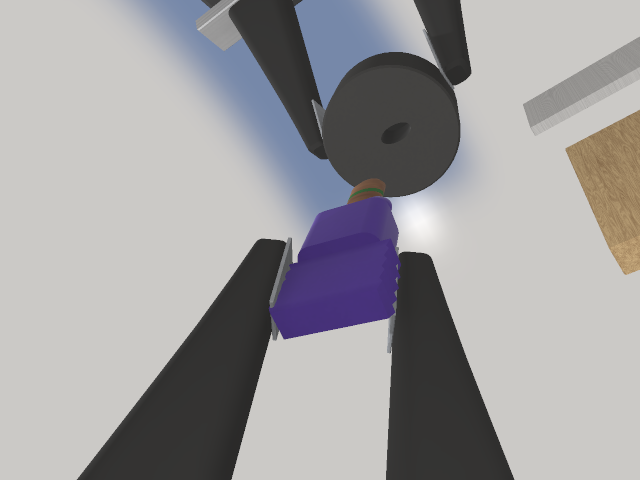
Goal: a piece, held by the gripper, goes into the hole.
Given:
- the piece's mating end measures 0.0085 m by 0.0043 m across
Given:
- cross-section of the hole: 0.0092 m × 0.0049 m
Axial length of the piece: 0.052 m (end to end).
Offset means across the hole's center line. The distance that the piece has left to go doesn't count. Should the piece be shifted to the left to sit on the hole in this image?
No

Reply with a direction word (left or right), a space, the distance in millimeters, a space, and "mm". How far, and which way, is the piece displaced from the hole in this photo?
left 4.1 mm

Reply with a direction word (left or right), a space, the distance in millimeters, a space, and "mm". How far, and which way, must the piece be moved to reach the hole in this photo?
right 4.1 mm

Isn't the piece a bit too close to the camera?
No

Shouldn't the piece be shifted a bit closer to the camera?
Yes

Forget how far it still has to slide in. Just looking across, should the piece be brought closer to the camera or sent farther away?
closer

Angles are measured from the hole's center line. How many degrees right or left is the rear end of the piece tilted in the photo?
2° left.

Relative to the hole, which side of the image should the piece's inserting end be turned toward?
Left

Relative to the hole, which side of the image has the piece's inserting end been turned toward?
Right

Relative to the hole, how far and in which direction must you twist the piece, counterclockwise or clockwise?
Twist it 11° counterclockwise.

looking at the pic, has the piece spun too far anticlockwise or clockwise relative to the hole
clockwise

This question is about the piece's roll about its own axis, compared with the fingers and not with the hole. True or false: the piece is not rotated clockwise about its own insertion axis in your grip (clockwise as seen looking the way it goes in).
True
